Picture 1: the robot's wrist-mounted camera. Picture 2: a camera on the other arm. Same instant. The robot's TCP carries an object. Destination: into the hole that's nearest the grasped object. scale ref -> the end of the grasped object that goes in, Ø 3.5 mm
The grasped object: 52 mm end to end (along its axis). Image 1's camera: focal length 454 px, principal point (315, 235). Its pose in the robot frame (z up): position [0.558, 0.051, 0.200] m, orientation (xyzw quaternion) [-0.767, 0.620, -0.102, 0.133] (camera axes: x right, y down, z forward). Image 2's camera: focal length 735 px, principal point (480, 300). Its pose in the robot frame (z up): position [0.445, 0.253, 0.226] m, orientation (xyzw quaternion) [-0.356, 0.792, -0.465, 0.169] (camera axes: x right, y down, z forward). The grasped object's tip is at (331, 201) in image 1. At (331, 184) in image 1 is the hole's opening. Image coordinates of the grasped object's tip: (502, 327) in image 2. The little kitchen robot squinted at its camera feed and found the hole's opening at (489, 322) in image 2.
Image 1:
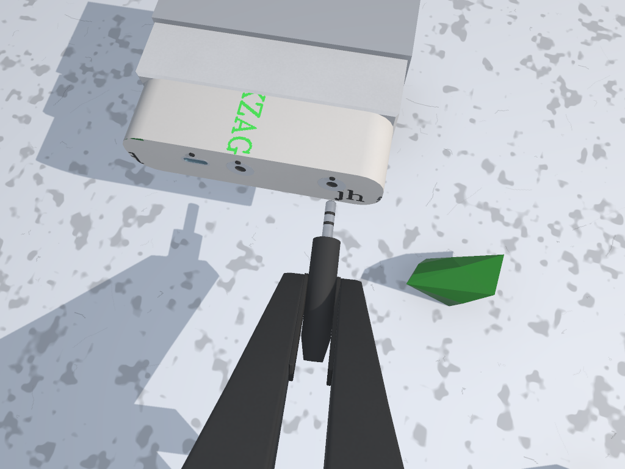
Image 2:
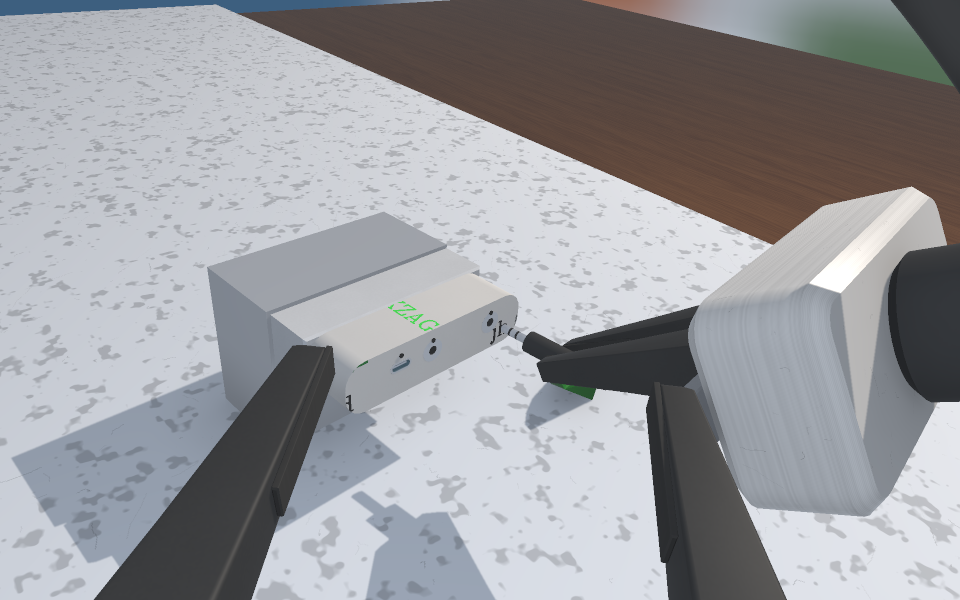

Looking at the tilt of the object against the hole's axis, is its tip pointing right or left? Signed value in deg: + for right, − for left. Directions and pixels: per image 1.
-4

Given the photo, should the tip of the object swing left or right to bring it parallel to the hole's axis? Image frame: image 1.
Right

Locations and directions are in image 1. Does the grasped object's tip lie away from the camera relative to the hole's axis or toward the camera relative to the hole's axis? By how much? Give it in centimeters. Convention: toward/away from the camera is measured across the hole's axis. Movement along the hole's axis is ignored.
Toward, 0.03 cm
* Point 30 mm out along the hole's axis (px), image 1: (315, 267)
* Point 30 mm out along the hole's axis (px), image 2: (543, 353)
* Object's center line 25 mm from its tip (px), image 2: (550, 352)
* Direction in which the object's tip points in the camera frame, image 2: [-0.76, -0.39, 0.53]
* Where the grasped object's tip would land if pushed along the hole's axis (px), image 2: (491, 321)
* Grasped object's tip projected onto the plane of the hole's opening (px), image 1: (334, 184)

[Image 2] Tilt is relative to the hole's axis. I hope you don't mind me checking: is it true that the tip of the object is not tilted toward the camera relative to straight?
No

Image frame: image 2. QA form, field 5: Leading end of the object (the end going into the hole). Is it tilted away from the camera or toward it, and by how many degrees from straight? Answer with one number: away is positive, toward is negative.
-4°

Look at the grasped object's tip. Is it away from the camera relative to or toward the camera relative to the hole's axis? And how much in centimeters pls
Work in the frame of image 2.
Away, 0.05 cm

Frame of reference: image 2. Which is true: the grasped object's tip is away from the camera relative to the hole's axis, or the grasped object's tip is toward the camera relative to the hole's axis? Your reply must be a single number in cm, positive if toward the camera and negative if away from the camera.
-0.05
